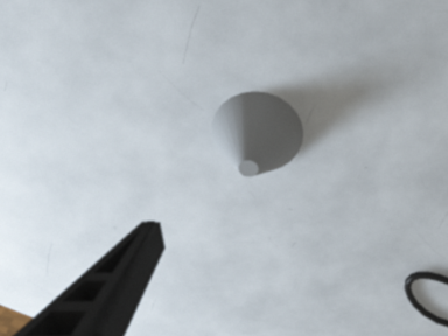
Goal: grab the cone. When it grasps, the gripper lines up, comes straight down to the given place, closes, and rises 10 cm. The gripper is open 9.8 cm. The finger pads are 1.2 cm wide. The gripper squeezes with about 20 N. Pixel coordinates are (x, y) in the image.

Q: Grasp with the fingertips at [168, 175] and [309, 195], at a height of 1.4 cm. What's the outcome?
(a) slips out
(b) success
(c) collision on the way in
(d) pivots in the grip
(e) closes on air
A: e
